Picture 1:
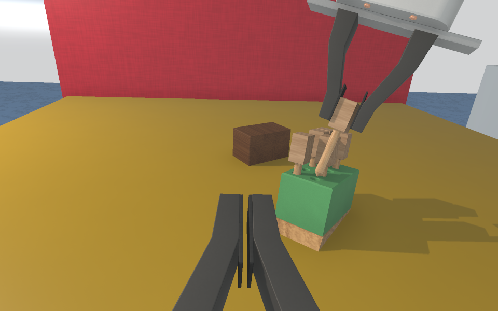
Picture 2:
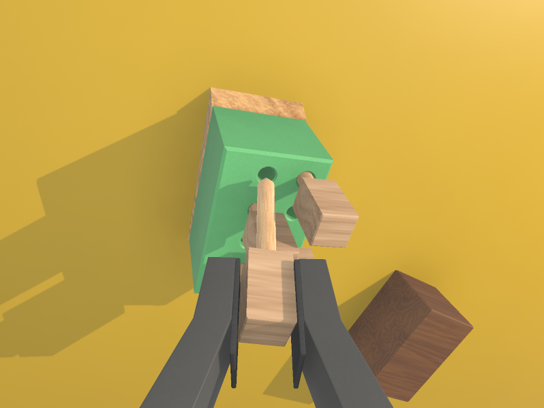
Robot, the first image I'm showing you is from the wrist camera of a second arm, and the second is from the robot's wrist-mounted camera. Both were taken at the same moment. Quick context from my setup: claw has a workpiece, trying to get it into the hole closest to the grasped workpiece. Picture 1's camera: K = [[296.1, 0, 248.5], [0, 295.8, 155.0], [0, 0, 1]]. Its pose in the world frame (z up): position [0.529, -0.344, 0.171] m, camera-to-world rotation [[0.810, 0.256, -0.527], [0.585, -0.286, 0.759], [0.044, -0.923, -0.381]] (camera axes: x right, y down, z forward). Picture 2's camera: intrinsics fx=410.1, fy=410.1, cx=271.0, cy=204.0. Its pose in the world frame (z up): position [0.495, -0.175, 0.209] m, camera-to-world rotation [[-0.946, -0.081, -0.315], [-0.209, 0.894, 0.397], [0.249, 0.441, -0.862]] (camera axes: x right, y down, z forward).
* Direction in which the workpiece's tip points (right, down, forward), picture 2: [-0.01, -0.69, 0.72]

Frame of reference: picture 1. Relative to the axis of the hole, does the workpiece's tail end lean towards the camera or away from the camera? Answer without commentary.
Away

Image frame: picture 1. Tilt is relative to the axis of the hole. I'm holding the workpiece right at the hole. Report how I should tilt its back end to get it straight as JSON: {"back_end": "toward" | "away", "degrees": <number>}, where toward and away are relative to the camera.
{"back_end": "toward", "degrees": 8}

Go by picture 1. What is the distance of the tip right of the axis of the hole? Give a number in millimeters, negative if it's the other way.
1.1
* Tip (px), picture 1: (316, 176)
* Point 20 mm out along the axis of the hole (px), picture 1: (319, 157)
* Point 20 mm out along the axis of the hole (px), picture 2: (277, 202)

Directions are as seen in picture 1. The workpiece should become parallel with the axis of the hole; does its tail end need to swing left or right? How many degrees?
Left, 12°
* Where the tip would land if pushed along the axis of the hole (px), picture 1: (316, 179)
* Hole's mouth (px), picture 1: (315, 178)
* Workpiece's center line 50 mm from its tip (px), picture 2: (266, 277)
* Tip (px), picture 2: (265, 179)
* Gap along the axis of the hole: 3.1 mm
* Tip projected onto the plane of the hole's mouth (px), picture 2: (264, 175)

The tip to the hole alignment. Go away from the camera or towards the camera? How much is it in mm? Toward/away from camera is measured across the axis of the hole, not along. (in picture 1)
Away, 0.5 mm
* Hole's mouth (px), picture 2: (266, 175)
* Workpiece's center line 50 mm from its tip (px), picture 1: (340, 123)
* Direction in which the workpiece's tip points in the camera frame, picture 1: [-0.36, 0.91, 0.19]

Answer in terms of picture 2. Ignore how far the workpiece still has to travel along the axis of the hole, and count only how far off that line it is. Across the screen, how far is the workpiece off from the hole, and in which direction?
0.9 mm to the left

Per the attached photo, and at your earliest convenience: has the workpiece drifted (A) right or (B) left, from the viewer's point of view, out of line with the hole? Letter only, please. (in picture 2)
B
